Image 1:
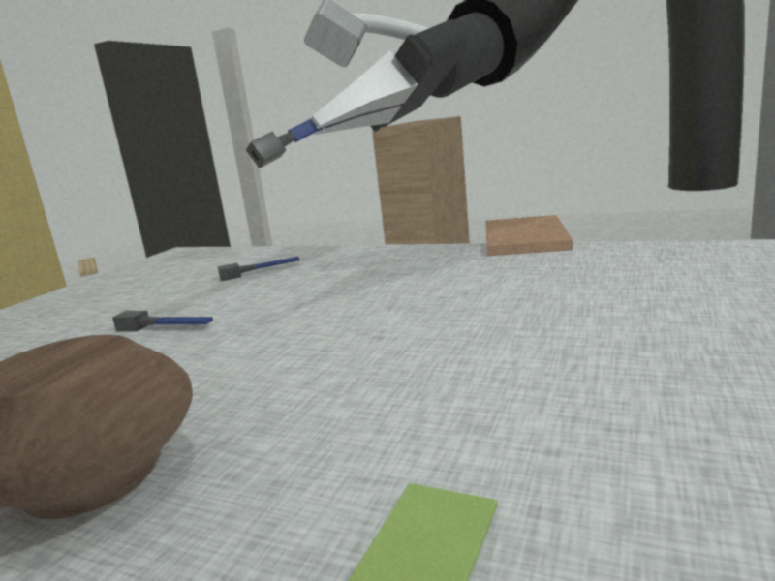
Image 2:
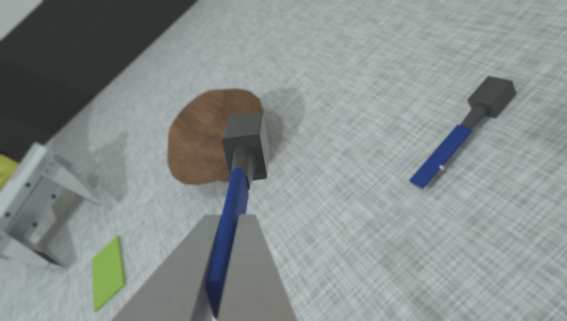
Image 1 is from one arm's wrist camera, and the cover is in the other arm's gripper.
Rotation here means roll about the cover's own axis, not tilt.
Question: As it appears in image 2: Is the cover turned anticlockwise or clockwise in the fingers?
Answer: Anticlockwise
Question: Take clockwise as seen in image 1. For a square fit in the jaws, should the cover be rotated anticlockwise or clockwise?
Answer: Anticlockwise
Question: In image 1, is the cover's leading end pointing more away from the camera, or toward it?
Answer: Toward
